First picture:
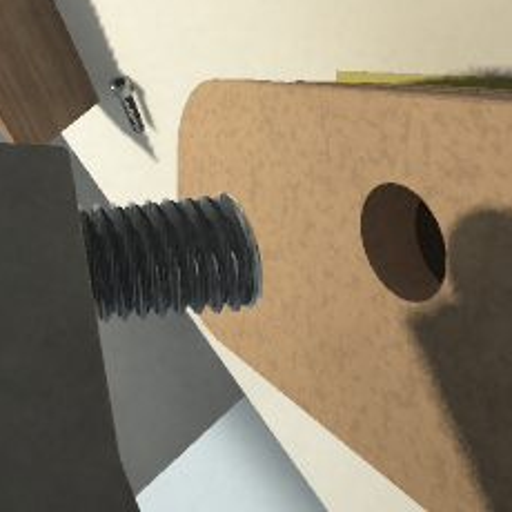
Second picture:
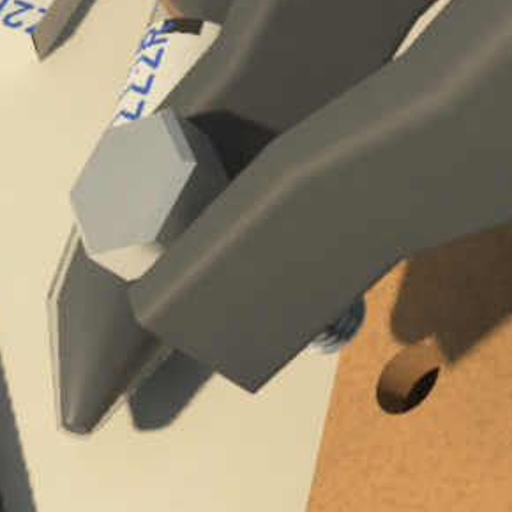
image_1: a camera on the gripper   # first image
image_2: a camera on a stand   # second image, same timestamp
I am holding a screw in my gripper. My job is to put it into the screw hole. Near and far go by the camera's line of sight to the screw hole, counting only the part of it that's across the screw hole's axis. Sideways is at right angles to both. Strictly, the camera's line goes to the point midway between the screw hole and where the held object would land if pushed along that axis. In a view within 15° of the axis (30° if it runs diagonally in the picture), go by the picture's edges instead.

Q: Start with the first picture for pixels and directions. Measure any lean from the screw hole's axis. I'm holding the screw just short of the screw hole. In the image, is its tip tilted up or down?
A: Up

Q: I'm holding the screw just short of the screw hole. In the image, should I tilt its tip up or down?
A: Down

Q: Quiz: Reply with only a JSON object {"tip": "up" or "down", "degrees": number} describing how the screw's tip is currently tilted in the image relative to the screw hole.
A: {"tip": "up", "degrees": 5}

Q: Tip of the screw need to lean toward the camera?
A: No

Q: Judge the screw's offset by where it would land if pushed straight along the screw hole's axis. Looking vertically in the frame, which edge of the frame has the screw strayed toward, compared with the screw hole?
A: The bottom edge

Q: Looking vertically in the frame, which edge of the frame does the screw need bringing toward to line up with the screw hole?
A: The top edge

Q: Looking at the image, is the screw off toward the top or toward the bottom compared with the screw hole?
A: It's off toward the bottom of the image.
